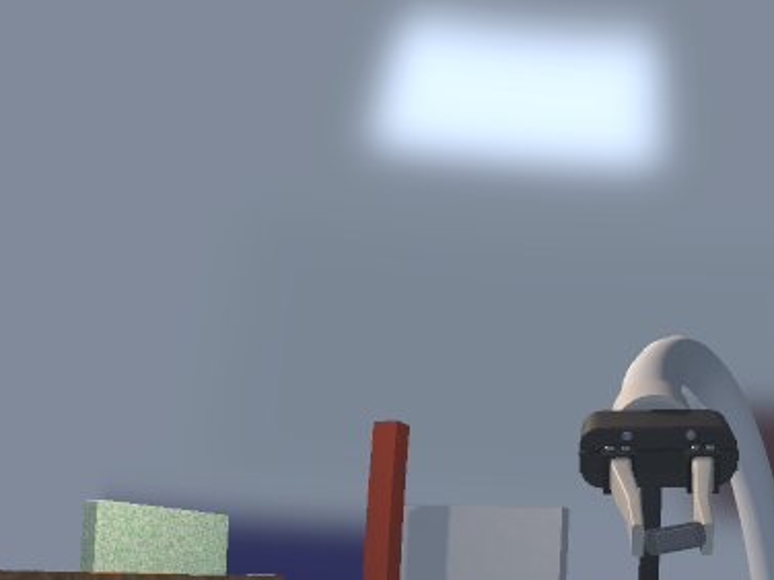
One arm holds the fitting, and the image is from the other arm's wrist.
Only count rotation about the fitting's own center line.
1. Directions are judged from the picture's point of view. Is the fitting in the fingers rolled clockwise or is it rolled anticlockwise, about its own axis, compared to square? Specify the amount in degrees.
Anticlockwise, 10.0°

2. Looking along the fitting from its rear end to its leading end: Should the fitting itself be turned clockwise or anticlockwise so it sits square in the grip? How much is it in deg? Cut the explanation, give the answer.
Anticlockwise, 10.0°

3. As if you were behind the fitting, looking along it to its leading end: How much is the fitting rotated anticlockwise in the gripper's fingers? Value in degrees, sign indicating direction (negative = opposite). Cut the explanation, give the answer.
-10.0

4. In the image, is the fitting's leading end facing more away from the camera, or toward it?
Toward

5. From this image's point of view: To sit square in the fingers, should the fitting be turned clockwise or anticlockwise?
Clockwise
